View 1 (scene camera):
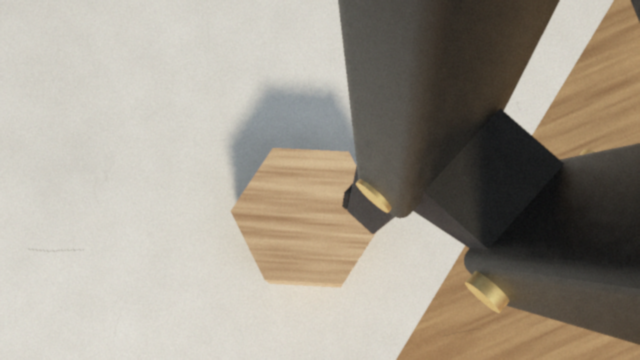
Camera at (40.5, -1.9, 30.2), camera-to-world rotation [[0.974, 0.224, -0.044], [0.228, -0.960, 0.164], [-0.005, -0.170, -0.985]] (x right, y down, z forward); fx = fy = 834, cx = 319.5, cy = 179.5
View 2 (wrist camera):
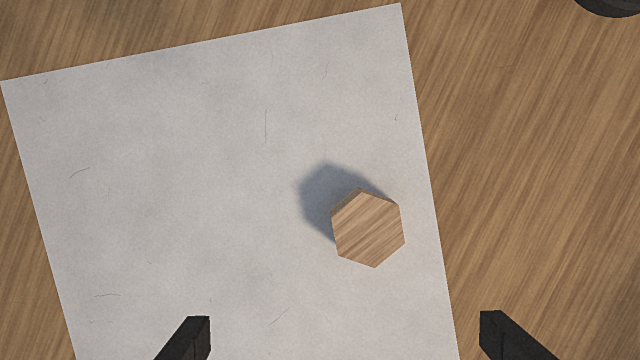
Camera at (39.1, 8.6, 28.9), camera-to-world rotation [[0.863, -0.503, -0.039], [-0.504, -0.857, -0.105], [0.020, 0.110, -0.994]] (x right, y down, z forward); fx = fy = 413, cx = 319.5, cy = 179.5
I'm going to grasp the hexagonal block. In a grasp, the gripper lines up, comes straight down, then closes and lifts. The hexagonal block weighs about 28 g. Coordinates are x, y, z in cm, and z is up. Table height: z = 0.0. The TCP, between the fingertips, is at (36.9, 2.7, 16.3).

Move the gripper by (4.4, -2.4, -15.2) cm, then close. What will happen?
A finger hits the hexagonal block on the way in.

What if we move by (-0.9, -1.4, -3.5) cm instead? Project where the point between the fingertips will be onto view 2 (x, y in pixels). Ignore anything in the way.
(335, 328)

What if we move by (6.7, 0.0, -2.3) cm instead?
(498, 211)

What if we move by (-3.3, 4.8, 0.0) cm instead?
(177, 254)
